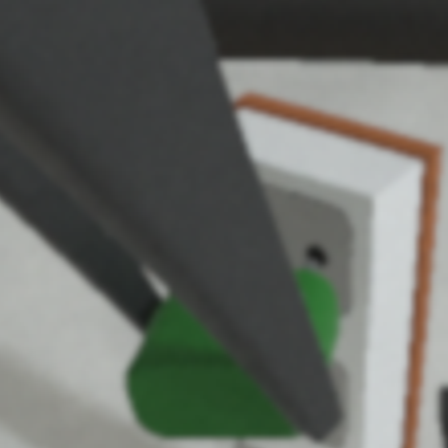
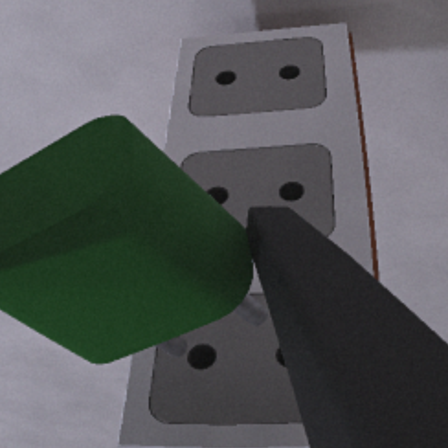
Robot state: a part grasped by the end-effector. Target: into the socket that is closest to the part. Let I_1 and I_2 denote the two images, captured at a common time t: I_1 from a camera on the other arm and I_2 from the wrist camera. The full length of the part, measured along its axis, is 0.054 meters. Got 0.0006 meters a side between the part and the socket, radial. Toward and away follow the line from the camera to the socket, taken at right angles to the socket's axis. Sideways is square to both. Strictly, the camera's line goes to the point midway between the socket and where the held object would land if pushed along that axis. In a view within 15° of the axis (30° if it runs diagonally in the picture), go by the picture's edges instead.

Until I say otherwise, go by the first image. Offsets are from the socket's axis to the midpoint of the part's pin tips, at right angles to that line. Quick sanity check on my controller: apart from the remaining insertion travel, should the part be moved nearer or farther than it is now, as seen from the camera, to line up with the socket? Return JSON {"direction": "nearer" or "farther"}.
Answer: {"direction": "farther"}
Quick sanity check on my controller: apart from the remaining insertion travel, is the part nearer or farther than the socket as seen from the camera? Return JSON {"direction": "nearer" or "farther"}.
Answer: {"direction": "nearer"}
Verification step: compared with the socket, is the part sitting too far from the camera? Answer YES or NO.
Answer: NO
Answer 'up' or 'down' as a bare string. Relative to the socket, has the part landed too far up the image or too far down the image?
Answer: down
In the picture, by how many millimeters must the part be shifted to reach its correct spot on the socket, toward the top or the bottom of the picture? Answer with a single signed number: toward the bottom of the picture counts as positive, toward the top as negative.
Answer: -3 mm
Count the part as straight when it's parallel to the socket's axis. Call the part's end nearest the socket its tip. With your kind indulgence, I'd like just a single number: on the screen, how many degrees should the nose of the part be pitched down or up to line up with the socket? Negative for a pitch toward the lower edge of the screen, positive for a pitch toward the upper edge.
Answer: -14.8°
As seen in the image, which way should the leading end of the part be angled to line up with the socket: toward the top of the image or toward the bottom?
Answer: bottom
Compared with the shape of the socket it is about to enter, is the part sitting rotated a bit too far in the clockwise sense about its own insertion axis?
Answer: No
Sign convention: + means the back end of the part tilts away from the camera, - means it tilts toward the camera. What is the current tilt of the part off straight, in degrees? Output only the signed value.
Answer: -19.0
